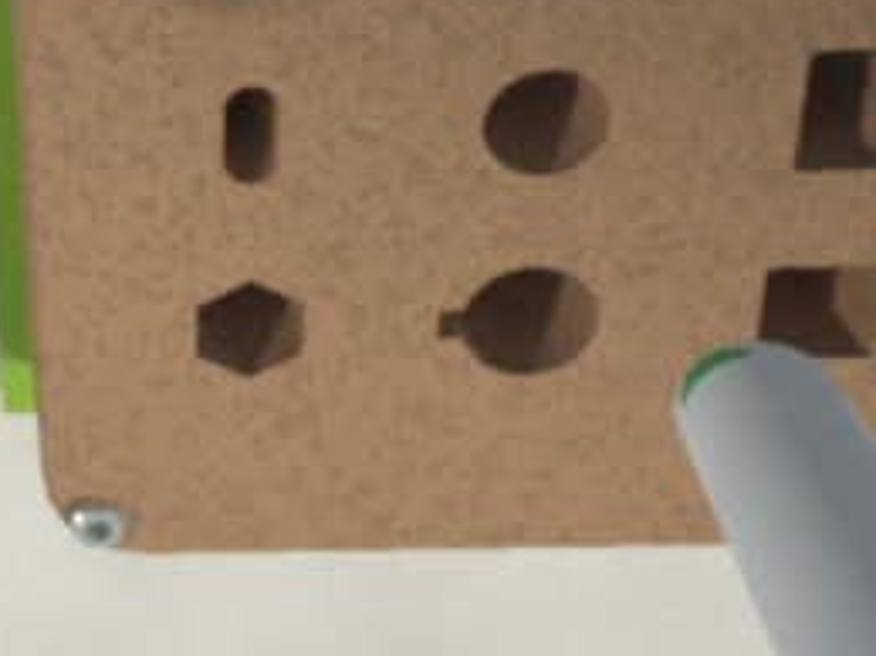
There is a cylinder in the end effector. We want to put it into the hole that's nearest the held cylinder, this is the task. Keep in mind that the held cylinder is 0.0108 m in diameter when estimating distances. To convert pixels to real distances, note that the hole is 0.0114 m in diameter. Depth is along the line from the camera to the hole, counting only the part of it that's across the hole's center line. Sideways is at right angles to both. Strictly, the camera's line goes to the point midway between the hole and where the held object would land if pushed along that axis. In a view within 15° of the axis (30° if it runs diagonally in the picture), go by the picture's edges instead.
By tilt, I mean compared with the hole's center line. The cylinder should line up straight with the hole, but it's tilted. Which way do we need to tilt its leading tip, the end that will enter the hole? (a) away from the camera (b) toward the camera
b
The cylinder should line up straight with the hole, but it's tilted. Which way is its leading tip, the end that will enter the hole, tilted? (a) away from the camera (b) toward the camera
a
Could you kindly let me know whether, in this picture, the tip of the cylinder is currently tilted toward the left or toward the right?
The tip is tilted toward the right.
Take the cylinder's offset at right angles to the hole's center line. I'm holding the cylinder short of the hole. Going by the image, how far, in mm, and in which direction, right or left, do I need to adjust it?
2 mm, left
